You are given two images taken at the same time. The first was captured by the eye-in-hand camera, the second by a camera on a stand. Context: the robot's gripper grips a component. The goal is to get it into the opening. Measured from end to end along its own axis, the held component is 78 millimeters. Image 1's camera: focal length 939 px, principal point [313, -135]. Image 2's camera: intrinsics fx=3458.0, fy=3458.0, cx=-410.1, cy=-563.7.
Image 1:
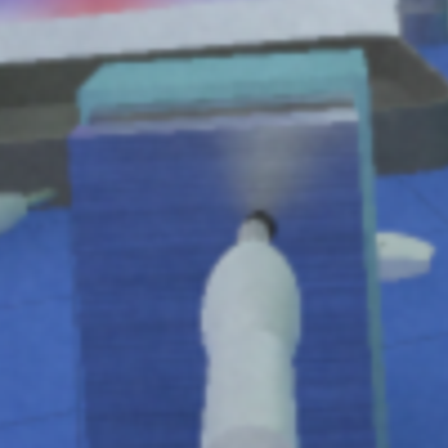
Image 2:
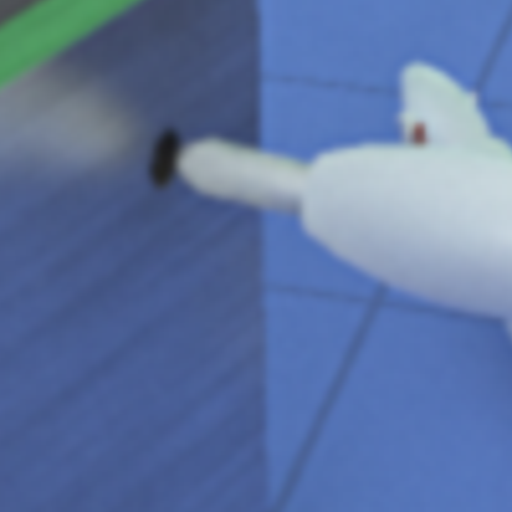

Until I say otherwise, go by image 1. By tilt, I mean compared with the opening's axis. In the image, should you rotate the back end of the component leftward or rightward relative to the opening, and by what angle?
Leftward, 3°
